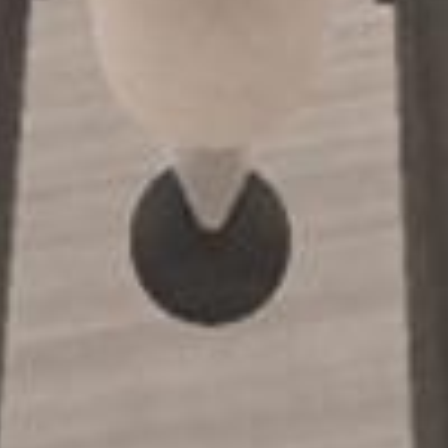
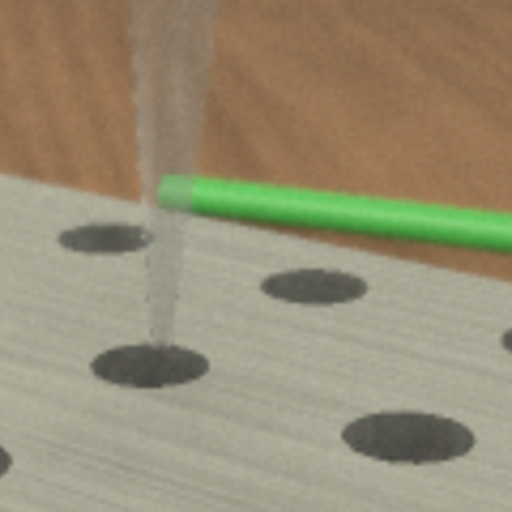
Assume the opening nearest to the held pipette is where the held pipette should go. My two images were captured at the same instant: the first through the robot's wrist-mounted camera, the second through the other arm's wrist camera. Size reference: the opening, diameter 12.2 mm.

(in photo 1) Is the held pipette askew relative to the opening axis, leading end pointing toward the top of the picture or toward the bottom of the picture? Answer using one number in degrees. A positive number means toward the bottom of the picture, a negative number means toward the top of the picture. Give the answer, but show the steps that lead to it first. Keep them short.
Leading end at [211, 214]
30 mm back along its center line: [212, 108]
If it were straight, that would be at [213, 131]
The difference has a component of 23.0 px toward the top of the picture
At about 16.02 px/mm, that's 23.0 / 16.02 = 1.4 mm
Its upper end leans asin(1.4 / 30) = 3° that way, so its leading end points toward the bottom of the picture
Answer: 3
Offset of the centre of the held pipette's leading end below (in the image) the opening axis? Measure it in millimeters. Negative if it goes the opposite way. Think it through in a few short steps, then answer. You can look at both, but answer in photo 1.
Leading end at [211, 214], opening at [210, 239]
Gap along the axis ≈ 1.6 mm
Pushed straight in, it lands at [211, 218]
Its miss has a component of 21.2 px toward the top of the picture
Scale that way ≈ 13.93 px/mm
Offset = 21.2 / 13.93 = 1.5 mm
Answer: -1.5
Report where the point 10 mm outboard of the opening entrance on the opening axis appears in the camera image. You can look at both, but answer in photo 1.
[210, 216]
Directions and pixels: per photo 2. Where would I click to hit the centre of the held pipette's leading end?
[161, 347]
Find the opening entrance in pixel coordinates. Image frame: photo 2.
[149, 365]
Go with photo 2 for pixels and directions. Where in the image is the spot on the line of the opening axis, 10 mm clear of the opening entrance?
[149, 270]
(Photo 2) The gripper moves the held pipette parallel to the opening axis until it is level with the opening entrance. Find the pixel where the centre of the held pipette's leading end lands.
[161, 361]
